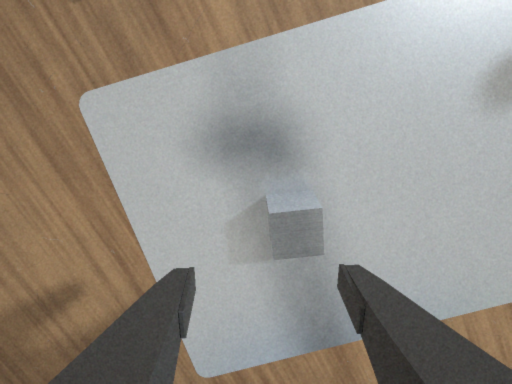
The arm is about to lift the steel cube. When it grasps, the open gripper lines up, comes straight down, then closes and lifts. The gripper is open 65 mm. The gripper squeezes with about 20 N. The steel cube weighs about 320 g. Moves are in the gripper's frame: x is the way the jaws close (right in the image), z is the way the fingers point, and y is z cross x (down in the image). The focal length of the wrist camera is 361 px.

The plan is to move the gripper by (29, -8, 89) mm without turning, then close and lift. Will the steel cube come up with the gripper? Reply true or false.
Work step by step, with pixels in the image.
Open fingertips: (253, 193) and (348, 192)
Their height above the table: 18 mm
Way in: clear.
The fingers overlap it by 17 mm from their tips.
They meet a corner or a slope.
That's too steep for friction to hold.
Answer: false

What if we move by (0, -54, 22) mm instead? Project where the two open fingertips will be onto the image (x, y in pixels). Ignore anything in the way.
(194, 151) and (334, 149)

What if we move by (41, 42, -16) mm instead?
(286, 375) and (427, 371)
